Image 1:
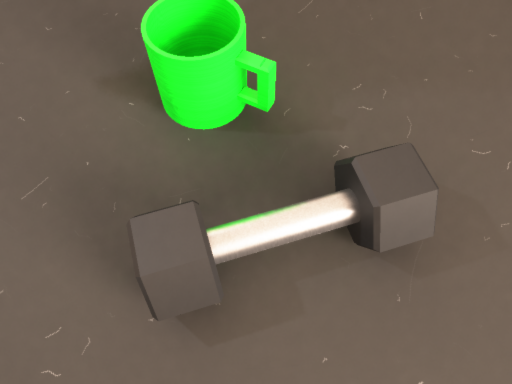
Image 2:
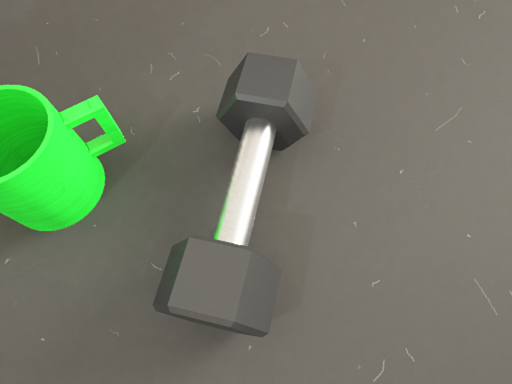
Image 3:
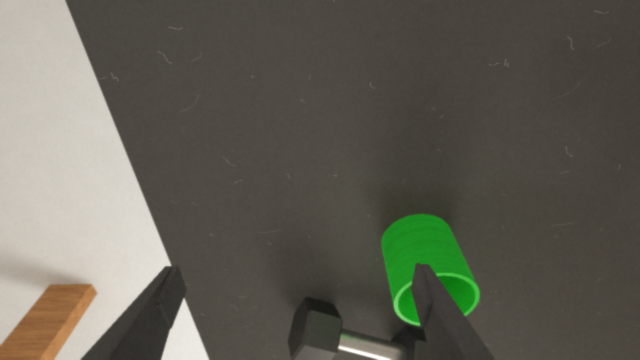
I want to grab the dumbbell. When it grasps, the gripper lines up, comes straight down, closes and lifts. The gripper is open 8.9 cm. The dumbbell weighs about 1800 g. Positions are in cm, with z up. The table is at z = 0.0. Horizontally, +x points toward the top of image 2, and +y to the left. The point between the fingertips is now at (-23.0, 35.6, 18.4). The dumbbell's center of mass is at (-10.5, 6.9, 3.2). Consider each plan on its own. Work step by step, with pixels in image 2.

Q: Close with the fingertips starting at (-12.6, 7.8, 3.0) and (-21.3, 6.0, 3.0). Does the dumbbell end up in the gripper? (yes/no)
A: Open fingertips: (230, 214) and (257, 354)
Their height above the table: 3.0 cm
Way in: a finger hits the dumbbell at (237, 203).
Answer: no

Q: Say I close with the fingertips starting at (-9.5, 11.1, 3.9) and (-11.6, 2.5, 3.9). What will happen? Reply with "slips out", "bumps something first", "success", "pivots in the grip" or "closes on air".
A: Open fingertips: (184, 170) and (309, 196)
Their height above the table: 3.9 cm
Way in: clear.
The fingers overlap it by 0.5 cm from their tips.
They meet a corner or a slope.
That's too steep for friction to hold.
Answer: slips out
